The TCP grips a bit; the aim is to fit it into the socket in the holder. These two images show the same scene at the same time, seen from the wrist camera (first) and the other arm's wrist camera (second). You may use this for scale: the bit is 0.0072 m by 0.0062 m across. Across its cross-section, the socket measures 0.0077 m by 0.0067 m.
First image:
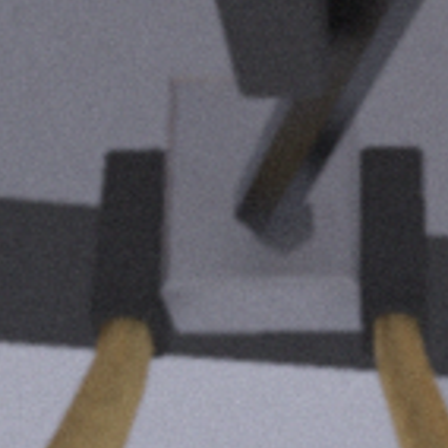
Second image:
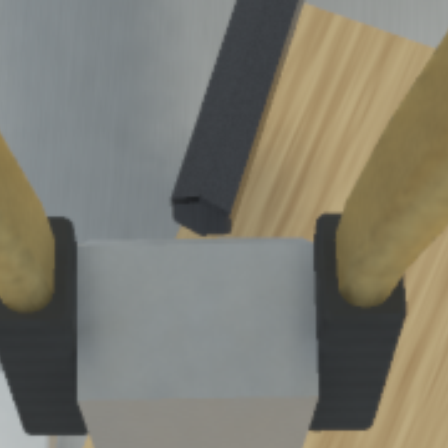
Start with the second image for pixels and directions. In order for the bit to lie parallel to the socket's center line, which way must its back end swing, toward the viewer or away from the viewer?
Toward
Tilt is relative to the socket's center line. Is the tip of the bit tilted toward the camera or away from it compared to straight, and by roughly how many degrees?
Toward the camera, 3.5°
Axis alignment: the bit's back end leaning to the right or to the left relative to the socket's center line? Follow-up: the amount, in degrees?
Right, 17.3°
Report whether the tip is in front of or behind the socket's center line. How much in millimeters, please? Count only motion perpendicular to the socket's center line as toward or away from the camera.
In front, 0.4 mm
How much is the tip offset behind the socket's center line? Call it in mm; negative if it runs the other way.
-0.4
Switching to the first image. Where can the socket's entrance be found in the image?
(284, 222)
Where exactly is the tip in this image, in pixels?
(261, 208)
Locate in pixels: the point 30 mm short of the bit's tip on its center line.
(337, 68)
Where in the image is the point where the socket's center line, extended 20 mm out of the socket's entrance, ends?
(271, 145)
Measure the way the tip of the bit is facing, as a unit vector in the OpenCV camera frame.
[-0.33, 0.39, 0.86]
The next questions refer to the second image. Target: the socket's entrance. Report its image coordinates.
(221, 268)
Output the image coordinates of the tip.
(199, 219)
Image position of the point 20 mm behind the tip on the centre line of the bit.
(254, 52)
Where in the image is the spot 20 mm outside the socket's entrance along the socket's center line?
(217, 85)
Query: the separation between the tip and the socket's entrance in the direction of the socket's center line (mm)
5.0 mm
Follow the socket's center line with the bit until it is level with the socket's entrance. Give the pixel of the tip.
(200, 267)
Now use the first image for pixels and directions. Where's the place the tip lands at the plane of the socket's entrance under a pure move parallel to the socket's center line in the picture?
(265, 225)
